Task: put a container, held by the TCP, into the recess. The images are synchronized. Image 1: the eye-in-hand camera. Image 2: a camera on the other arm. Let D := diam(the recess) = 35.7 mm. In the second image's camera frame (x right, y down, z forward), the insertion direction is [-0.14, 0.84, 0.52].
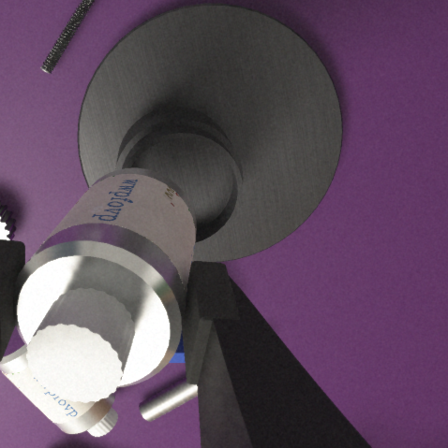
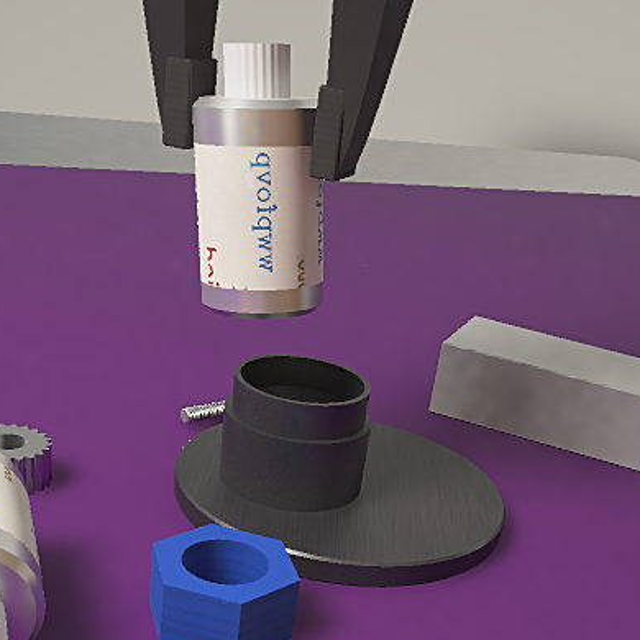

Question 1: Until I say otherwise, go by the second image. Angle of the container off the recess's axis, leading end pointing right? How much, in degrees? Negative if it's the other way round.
8

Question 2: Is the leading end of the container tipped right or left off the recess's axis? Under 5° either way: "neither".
right

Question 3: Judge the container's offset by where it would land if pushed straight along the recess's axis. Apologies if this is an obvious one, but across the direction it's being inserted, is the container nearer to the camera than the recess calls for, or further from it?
further

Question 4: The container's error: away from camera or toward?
Away from the camera.

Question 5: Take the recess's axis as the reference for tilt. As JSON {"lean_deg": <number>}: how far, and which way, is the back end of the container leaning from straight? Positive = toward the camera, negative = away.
{"lean_deg": -5}

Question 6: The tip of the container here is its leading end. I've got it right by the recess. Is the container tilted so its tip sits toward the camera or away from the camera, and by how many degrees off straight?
Tip toward the camera, 5°

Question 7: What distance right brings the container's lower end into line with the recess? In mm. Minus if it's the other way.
13

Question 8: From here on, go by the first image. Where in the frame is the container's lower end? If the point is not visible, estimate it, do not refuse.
(137, 223)

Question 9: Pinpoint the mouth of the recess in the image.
(181, 193)

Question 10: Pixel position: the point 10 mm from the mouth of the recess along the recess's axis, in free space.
(183, 205)

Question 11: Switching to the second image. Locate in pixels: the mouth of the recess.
(303, 378)

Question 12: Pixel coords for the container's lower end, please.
(263, 307)

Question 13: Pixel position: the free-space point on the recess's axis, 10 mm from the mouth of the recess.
(307, 344)

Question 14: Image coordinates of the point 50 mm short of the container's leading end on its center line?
(258, 107)

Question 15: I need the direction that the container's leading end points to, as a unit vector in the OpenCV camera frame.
[-0.01, 0.89, 0.45]

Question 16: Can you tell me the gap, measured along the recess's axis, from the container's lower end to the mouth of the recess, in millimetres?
18 mm

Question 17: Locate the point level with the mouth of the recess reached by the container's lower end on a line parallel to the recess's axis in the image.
(256, 370)

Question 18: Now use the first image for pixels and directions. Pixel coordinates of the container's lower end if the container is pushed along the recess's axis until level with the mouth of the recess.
(138, 199)

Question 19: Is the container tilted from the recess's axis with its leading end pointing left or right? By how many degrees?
right, 8°

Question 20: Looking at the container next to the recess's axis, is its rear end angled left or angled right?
left
